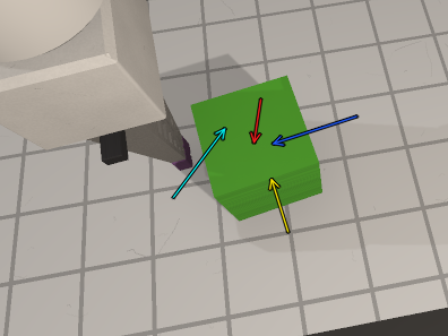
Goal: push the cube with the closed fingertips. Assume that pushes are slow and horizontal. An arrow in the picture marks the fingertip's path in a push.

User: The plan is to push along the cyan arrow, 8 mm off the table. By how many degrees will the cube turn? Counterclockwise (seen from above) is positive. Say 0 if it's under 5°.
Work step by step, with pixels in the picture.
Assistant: The push goes from (173, 197) to (224, 129).
In the picture, it goes mostly up.
The center of mass is at (261, 152). Projected to the push's height, it's at (267, 164).
The push's line passes left of the center of mass.
Pushing up, left of the center of mass, turns it clockwise.
Answer: -24
